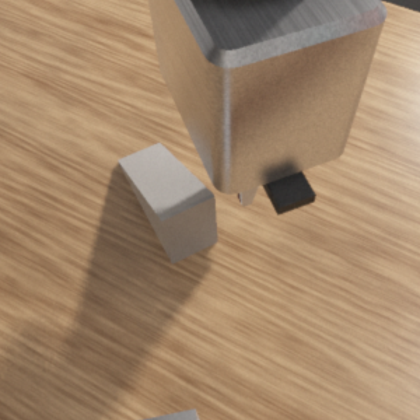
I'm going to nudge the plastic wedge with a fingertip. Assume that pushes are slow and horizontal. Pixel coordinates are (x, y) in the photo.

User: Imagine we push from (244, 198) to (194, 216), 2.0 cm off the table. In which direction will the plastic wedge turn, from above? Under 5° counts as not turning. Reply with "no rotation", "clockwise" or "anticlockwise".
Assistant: clockwise
